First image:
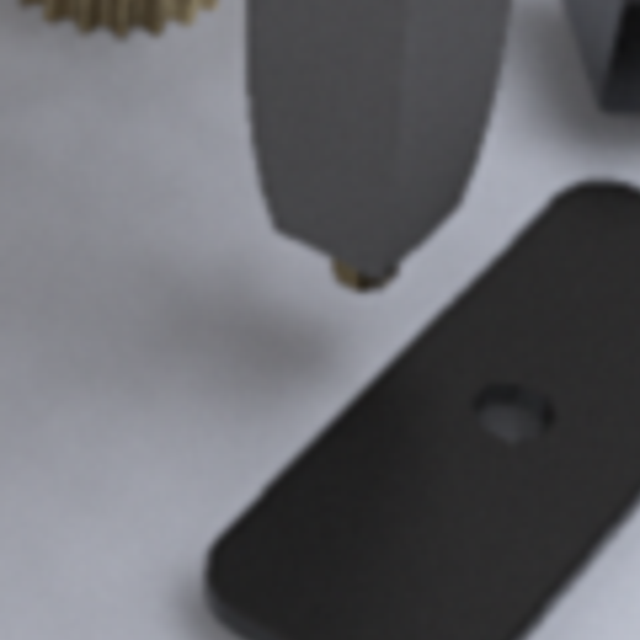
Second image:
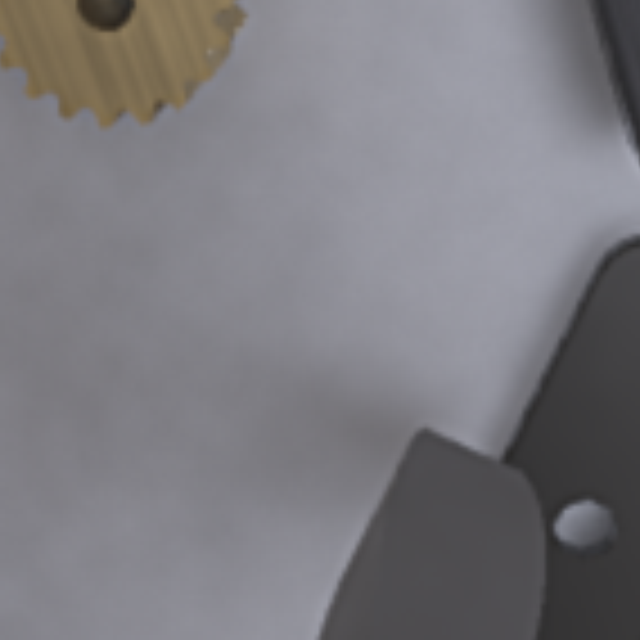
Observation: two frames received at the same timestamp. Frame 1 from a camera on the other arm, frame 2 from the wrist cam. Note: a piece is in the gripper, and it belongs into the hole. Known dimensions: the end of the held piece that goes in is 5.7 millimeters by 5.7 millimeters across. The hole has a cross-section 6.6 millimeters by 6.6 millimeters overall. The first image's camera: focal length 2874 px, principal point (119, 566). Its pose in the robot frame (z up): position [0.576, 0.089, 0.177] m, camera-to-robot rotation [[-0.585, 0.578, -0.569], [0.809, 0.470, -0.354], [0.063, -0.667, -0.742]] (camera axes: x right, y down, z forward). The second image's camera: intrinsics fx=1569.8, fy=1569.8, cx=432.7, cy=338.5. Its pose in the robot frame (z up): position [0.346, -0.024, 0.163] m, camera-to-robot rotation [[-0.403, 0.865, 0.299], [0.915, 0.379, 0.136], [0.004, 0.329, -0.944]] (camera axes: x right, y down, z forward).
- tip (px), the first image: (364, 271)
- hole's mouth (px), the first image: (513, 409)
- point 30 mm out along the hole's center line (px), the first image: (577, 136)
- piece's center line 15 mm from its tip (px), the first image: (372, 134)
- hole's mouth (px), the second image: (585, 530)
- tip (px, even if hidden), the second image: (452, 474)
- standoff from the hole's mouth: 4.4 mm
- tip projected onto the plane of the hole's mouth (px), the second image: (451, 457)
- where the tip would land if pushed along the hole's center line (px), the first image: (358, 308)
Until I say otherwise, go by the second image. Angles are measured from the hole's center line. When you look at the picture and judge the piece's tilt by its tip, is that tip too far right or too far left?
The tip is too far right.
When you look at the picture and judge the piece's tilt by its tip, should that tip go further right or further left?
The tip should go further left.
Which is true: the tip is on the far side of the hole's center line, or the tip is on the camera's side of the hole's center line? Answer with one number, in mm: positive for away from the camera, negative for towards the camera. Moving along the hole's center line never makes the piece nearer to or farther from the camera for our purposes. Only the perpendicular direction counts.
-10.8
